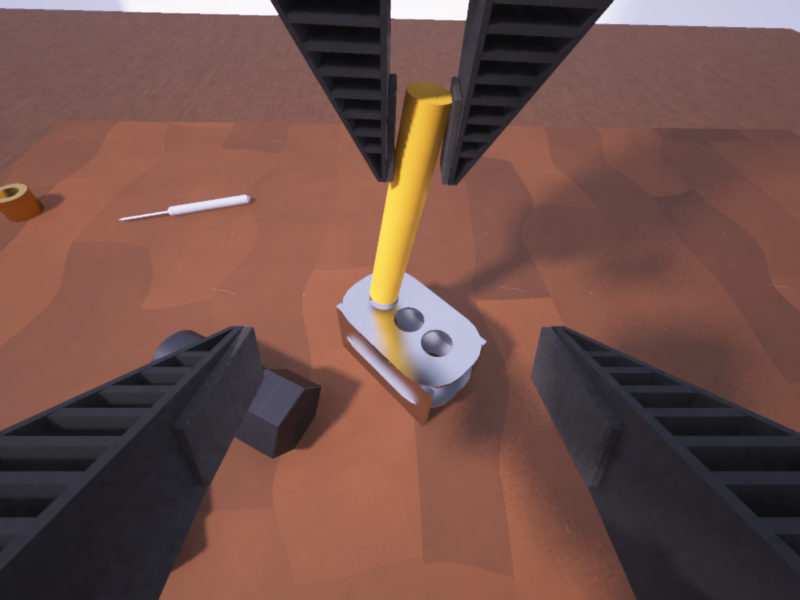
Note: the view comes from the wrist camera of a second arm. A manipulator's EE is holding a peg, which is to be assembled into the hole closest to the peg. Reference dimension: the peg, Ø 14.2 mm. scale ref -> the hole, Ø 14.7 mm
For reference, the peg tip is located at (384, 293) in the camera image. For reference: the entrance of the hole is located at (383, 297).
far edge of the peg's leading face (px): (384, 282)
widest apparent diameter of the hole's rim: 29 px
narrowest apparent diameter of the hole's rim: 23 px
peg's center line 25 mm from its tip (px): (392, 258)
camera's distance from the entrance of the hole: 17.8 cm
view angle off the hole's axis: 39 degrees
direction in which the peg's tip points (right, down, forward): [-0.17, 0.60, 0.78]
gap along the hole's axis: 3.7 mm
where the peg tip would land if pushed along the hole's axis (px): (384, 297)
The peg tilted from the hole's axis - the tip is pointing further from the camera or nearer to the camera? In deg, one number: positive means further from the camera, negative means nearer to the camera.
1
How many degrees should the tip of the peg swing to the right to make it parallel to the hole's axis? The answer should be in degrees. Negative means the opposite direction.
8
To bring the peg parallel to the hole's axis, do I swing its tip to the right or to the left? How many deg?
8 degrees right
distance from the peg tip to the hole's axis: 0.1 mm
